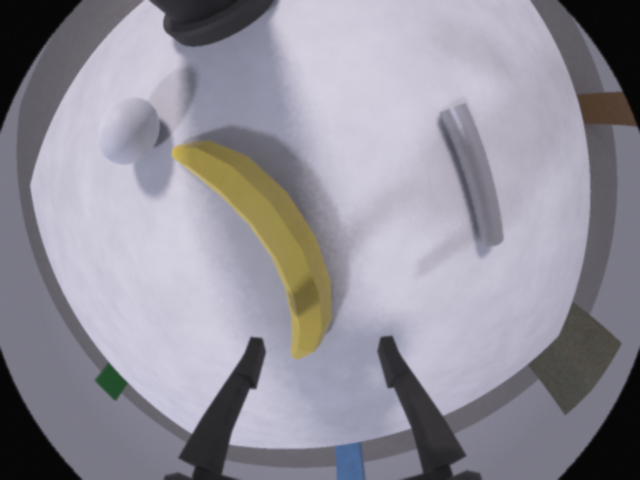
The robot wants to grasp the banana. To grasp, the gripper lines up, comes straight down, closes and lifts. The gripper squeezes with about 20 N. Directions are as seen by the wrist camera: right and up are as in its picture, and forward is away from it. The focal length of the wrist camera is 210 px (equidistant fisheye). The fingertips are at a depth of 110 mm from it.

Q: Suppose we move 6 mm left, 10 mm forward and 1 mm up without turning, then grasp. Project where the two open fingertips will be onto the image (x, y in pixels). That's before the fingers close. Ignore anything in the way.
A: (259, 335) and (364, 336)

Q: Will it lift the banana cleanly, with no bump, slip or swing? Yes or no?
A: No

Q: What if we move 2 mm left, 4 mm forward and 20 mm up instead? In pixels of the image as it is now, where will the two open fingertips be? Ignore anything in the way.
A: (260, 312) and (375, 312)

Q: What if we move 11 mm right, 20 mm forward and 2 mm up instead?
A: (287, 329) and (385, 326)

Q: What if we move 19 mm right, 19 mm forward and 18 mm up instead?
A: (298, 308) and (398, 304)

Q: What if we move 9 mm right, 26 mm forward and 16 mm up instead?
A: (285, 308) and (382, 306)

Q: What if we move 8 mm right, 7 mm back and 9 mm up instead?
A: (274, 338) and (396, 334)

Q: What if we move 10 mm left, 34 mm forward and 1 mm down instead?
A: (263, 325) and (353, 325)

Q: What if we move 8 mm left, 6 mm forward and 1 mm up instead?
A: (255, 337) and (363, 338)

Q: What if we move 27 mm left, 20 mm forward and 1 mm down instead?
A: (234, 330) and (330, 334)
